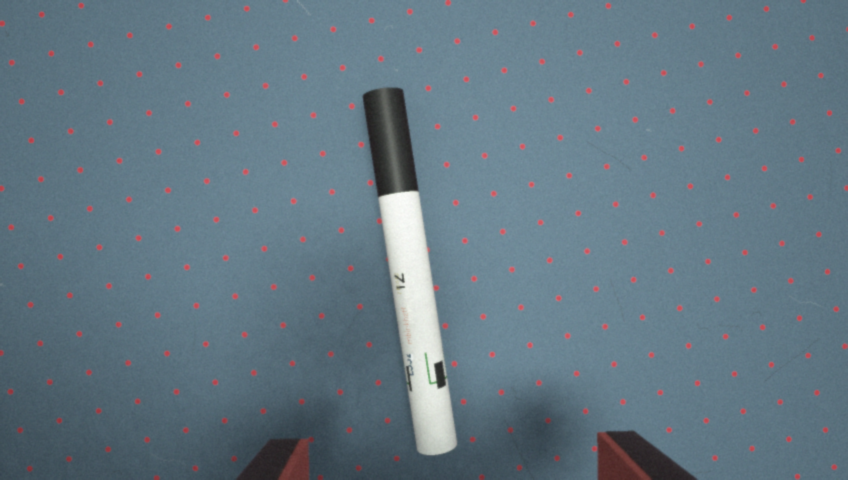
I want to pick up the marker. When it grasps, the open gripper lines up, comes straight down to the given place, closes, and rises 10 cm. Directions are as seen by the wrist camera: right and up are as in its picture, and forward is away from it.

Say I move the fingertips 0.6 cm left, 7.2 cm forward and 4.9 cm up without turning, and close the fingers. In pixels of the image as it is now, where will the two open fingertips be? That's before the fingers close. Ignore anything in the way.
(335, 265) and (522, 262)

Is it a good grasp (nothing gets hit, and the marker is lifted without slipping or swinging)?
Yes
